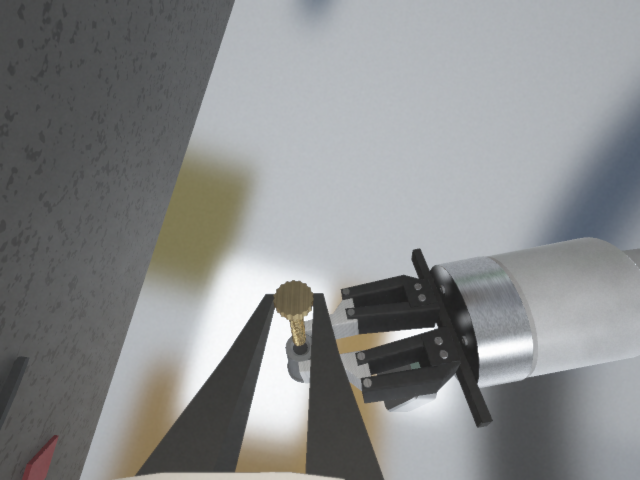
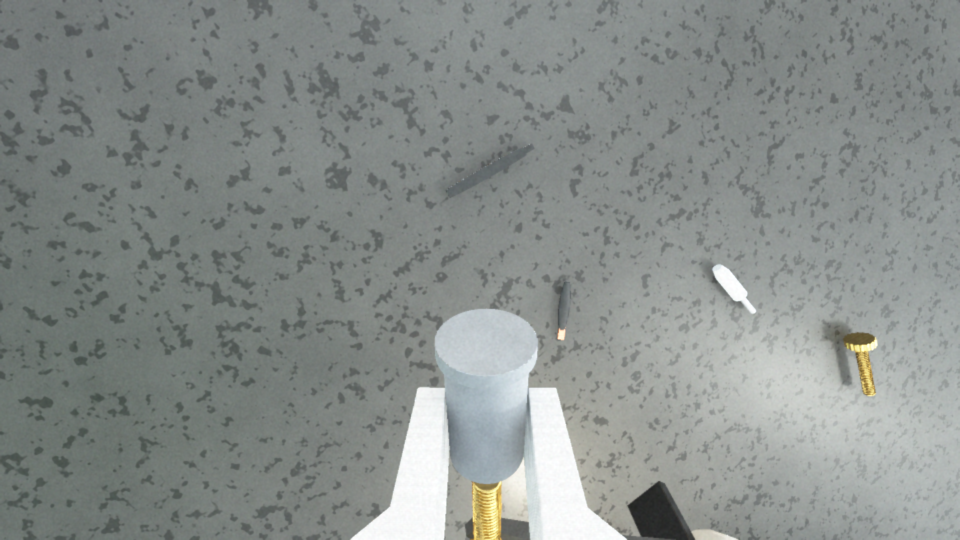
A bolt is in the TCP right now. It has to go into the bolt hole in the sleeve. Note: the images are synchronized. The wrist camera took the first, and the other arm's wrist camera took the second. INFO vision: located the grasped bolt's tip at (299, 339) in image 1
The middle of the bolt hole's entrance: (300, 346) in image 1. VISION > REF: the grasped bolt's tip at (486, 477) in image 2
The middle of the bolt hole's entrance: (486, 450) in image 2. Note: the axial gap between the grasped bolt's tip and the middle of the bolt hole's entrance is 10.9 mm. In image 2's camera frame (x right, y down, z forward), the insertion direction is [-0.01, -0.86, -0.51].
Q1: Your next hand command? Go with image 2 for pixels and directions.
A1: It's lined up and straight, so slide it straight in.
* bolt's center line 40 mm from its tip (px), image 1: (294, 306)
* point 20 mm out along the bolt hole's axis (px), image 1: (298, 333)
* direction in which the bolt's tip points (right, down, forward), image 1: [0.02, 0.61, 0.79]
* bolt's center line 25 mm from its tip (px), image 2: (487, 530)
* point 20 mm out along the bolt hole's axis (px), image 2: (487, 498)
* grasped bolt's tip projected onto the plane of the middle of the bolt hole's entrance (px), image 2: (486, 450)
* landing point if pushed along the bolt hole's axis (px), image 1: (300, 346)
